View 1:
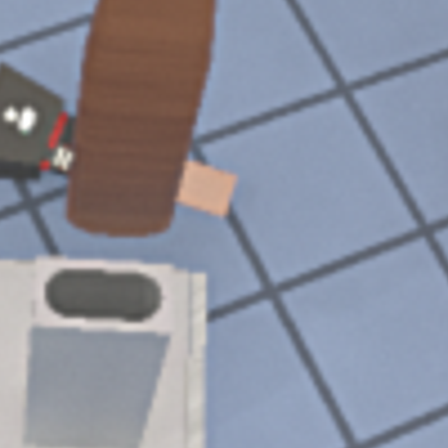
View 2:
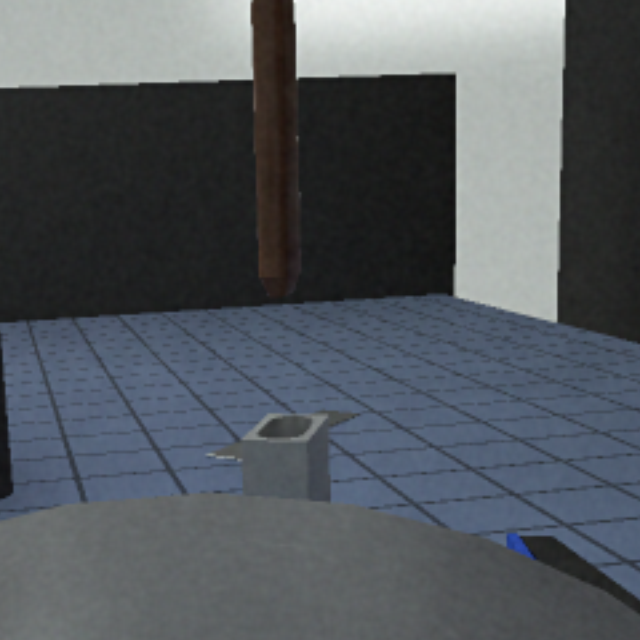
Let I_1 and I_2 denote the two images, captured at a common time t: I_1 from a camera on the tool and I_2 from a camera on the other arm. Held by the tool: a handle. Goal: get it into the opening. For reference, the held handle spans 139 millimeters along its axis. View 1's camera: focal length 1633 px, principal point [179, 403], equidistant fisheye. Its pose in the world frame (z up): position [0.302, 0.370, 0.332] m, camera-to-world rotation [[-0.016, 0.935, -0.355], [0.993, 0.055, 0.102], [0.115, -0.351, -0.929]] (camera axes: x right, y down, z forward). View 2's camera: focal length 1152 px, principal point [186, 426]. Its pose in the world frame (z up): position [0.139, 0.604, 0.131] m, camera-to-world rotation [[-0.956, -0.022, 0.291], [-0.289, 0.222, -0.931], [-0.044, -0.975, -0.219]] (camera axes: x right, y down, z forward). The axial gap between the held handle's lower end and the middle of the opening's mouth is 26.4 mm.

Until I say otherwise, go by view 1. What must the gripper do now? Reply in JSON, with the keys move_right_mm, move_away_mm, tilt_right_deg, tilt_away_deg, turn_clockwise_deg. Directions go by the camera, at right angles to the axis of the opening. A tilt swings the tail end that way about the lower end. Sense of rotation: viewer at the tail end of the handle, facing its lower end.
{"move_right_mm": -0.2, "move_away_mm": 0.4, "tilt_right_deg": 0, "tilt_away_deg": 0, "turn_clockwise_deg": 0}
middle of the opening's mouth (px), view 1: [103, 294]
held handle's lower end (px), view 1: [116, 226]
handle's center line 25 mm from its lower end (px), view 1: [130, 147]
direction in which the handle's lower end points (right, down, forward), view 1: [-0.11, 0.35, 0.93]
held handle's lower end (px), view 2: [281, 294]
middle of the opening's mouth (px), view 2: [286, 426]
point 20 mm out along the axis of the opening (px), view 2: [284, 326]
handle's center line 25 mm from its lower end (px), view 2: [277, 161]
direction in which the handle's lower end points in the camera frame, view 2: [0.05, 0.97, 0.22]
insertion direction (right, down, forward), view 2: [0.04, 0.97, 0.22]
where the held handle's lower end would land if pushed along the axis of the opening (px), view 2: [284, 427]
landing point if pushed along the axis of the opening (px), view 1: [104, 296]
